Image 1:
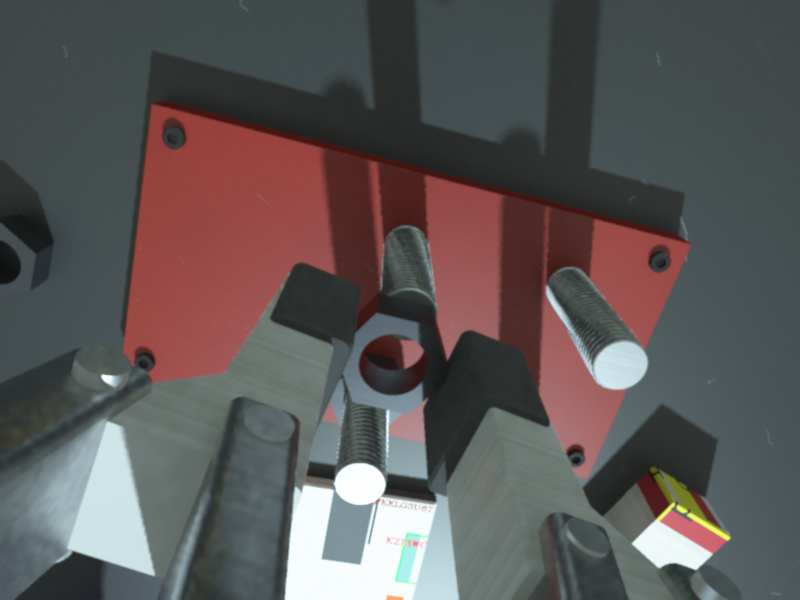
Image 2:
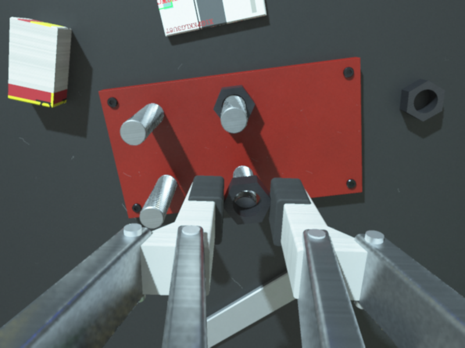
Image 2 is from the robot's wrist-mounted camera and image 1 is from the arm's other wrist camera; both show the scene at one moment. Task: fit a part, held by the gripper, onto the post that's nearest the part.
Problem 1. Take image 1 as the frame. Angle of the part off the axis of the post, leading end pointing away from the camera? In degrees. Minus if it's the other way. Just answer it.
0
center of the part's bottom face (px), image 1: [393, 342]
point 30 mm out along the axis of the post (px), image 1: [412, 410]
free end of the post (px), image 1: [408, 315]
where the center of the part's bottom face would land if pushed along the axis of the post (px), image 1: [393, 341]
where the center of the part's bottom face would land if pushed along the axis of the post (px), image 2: [246, 195]
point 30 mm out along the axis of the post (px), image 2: [247, 246]
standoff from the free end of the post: 0.1 mm
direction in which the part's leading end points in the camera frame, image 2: [0.01, -0.33, 0.94]
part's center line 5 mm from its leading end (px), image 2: [247, 200]
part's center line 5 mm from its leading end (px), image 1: [393, 355]
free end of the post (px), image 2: [244, 207]
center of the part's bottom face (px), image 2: [246, 195]
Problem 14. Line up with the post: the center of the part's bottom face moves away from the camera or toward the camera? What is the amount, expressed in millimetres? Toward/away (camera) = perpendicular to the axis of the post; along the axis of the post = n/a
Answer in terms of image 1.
toward, 4.8 mm
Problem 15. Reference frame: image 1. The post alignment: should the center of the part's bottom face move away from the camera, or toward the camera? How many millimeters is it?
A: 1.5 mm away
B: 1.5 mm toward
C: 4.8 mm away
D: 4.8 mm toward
D
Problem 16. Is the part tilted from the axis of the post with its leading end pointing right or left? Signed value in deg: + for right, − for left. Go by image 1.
0
